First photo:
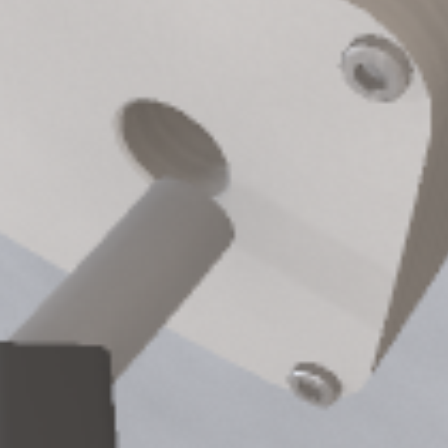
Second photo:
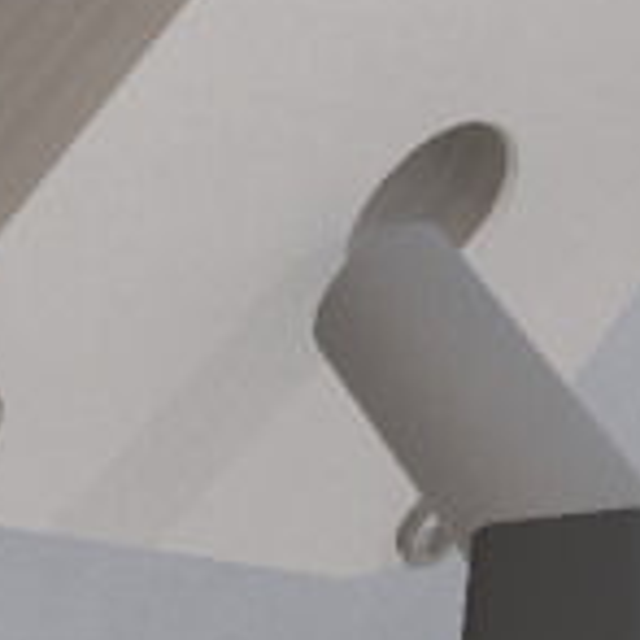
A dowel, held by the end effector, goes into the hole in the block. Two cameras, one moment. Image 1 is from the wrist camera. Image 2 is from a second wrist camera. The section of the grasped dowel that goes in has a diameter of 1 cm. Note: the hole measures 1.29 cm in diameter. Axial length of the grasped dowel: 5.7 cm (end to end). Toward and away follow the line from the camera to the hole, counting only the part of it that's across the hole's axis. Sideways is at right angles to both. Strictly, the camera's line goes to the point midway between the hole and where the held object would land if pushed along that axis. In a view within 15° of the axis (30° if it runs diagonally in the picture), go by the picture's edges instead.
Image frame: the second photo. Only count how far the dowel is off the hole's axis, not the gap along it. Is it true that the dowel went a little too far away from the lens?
No
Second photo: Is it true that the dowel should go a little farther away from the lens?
Yes
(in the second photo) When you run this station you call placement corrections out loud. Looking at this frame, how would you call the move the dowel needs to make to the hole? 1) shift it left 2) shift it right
2
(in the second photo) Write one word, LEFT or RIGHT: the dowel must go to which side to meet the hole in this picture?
RIGHT
